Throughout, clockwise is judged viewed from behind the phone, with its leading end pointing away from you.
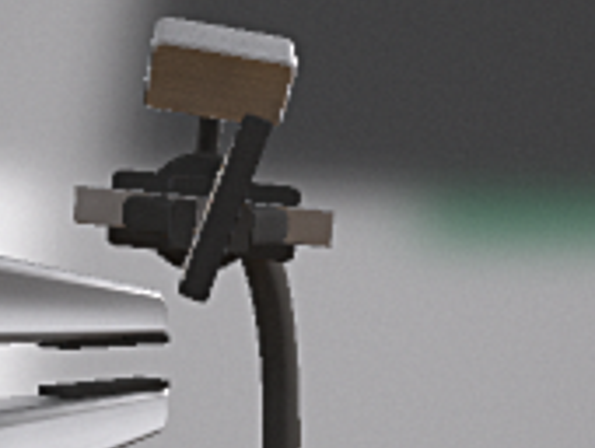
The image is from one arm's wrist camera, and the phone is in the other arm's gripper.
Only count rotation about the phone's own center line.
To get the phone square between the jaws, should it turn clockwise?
yes

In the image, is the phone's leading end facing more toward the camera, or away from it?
toward

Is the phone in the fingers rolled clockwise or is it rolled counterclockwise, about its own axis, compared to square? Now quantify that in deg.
15° counterclockwise
